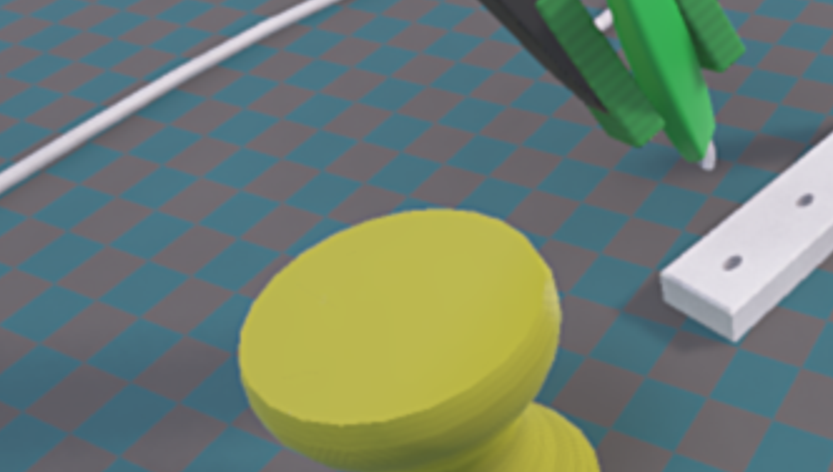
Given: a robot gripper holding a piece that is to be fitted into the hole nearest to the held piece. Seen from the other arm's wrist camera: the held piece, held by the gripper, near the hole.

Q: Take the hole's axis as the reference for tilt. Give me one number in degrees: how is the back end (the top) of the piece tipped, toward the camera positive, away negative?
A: +13°

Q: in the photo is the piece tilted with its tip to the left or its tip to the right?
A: right

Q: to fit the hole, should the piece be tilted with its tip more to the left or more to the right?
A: left

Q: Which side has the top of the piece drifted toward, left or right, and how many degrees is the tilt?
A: Left, 11°

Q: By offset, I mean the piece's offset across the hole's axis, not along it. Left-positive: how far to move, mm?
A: -2.7 mm

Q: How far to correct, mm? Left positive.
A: -2.7 mm

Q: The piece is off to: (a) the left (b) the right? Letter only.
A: a

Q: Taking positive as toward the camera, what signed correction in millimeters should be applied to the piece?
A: +3.1 mm

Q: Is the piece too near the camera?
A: No

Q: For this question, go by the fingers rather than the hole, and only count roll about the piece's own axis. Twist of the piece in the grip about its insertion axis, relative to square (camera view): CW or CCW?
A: CCW
